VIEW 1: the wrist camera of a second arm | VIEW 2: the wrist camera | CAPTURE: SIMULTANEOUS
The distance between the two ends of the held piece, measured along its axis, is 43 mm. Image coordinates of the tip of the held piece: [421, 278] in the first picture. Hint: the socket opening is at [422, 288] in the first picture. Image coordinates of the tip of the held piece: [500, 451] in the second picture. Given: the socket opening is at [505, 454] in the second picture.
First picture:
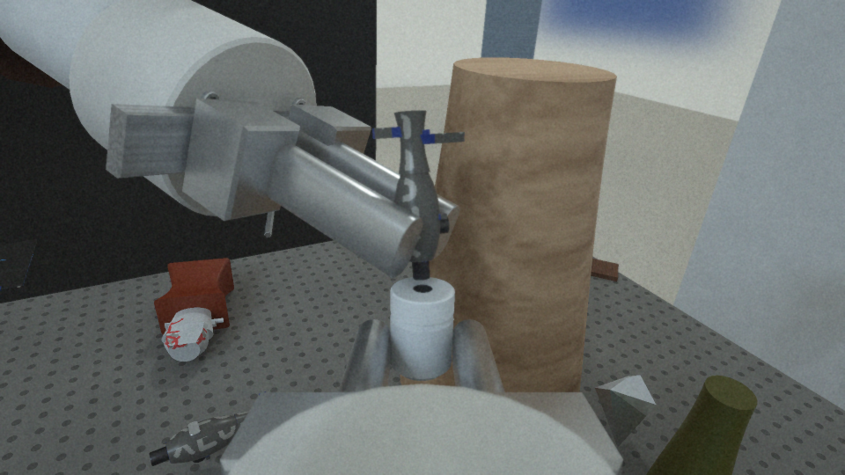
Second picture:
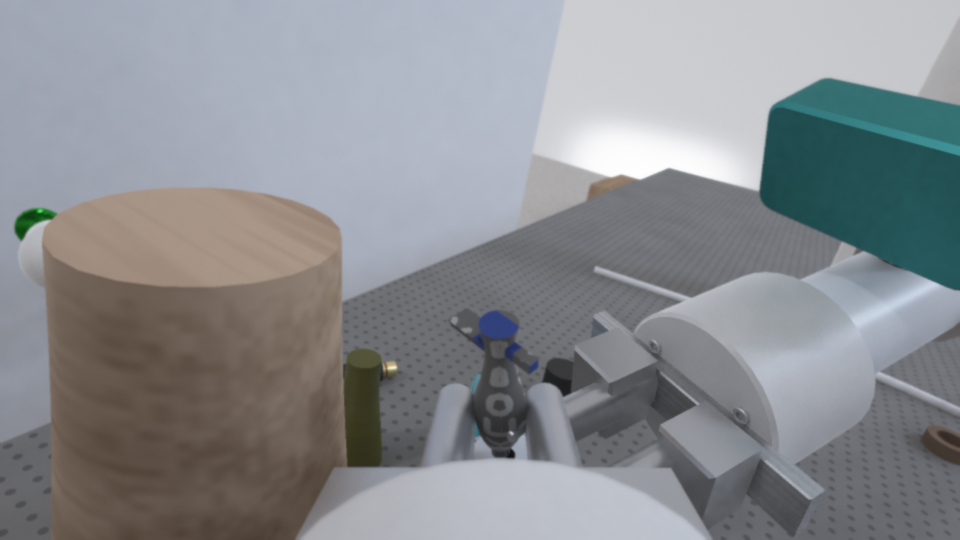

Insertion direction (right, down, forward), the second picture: [-0.04, 0.87, 0.49]
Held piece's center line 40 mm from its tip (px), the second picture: [499, 335]
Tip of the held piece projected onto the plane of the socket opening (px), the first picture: [421, 285]
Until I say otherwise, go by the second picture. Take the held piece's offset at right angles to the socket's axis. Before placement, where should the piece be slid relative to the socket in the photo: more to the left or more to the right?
It should be slid more to the right.
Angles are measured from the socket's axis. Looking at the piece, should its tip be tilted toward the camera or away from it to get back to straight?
toward
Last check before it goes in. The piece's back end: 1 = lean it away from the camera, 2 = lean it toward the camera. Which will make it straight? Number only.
1
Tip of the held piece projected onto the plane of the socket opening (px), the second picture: [499, 457]
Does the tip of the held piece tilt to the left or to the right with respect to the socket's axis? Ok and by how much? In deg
Right, 3 degrees
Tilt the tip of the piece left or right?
Left
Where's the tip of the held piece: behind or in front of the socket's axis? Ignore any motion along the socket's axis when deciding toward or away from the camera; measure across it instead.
In front
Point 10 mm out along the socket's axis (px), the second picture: [507, 425]
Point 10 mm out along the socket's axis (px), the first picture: [423, 253]
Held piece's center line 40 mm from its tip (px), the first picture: [411, 125]
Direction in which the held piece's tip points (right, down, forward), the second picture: [0.03, 0.80, 0.60]
